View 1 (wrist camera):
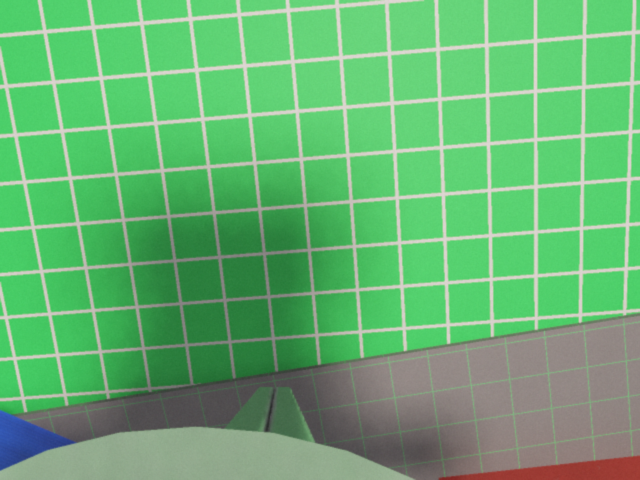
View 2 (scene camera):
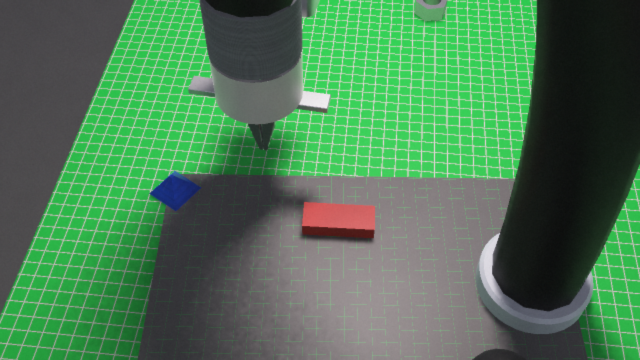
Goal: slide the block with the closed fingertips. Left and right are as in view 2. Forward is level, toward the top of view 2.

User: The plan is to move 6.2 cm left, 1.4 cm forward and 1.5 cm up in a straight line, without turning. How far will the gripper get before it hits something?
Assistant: All the way
